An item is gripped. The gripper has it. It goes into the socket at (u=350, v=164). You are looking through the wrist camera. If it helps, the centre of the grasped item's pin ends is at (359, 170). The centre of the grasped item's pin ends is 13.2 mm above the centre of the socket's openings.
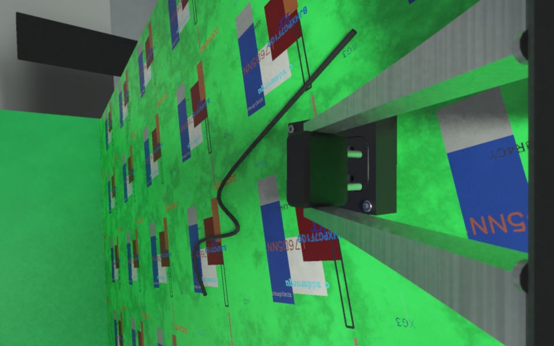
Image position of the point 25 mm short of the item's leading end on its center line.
(330, 170)

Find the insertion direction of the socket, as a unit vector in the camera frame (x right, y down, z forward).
[0.79, 0.00, 0.61]

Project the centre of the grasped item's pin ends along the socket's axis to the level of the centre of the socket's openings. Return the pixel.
(373, 170)

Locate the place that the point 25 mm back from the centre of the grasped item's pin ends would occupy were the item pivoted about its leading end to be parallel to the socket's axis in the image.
(330, 170)

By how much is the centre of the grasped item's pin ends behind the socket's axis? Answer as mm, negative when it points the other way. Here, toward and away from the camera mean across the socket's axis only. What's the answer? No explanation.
-18

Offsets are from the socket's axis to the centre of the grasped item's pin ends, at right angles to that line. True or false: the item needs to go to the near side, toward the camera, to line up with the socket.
False

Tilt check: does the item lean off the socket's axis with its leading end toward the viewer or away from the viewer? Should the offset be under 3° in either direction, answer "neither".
neither

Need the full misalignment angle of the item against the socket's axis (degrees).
0
